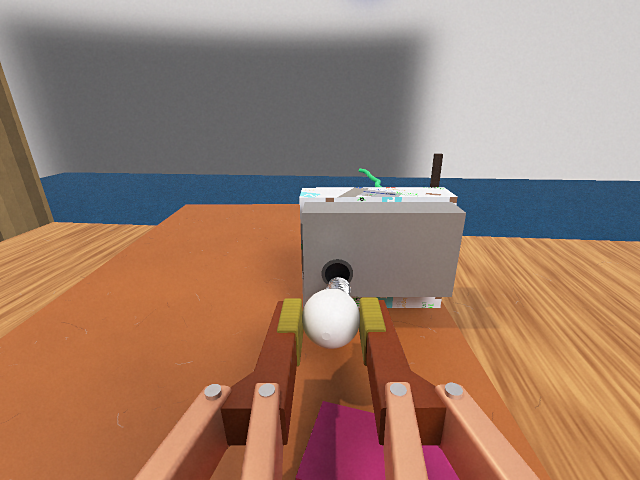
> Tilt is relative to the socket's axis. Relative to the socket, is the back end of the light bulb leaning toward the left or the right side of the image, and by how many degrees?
Toward the left side, 9 degrees
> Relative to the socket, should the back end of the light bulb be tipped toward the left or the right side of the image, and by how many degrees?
Toward the right side, 9 degrees
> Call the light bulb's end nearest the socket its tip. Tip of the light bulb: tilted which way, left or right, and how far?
9° to the right
